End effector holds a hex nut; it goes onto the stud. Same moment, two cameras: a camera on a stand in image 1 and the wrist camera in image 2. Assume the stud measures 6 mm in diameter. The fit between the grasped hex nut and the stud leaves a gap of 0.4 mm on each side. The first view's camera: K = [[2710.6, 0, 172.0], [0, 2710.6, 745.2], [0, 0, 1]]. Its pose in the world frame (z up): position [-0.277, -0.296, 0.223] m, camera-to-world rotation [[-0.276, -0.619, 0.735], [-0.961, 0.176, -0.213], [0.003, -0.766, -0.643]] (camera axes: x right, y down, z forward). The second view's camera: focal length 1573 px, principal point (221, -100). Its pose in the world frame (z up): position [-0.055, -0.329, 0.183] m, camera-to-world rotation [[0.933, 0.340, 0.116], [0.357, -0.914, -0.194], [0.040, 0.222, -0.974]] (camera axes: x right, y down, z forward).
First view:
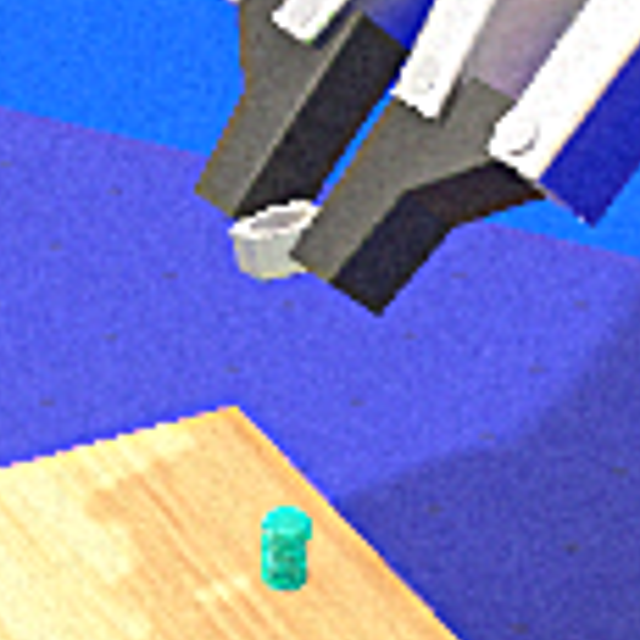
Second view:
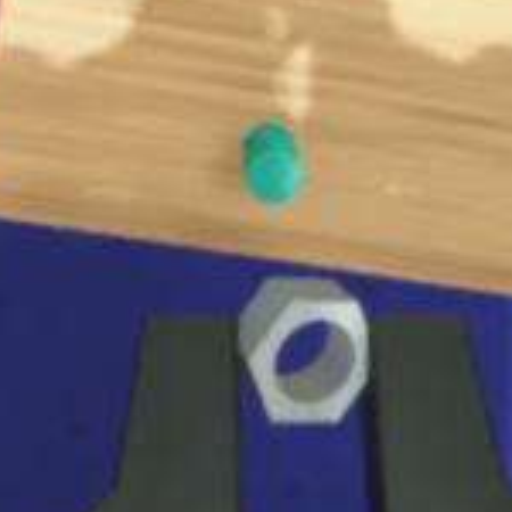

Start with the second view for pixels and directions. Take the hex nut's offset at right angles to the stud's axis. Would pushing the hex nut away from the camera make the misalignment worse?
No

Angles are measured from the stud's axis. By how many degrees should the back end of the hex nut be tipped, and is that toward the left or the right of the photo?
18°, toward the left.

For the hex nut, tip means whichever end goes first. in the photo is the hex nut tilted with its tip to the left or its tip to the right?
left
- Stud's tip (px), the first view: (287, 519)
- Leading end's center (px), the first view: (288, 263)
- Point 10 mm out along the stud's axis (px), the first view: (289, 450)
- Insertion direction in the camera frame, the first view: [0.00, 0.77, 0.64]
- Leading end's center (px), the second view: (289, 334)
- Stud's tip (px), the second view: (274, 180)
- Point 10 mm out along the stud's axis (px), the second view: (282, 221)
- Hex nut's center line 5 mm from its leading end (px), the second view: (314, 361)
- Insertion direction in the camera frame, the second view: [-0.04, -0.22, 0.97]
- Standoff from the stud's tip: 3.69 cm
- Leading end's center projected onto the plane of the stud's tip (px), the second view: (260, 158)
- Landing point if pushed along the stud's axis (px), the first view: (279, 531)

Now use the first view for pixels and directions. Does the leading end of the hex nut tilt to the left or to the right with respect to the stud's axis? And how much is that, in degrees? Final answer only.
14° right

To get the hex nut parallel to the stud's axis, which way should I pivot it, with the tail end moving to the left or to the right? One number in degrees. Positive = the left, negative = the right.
-14

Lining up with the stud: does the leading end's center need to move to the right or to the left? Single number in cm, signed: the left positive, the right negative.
-0.09

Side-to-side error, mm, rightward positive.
-0.9 mm

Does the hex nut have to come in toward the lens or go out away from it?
out

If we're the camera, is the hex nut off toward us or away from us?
toward us
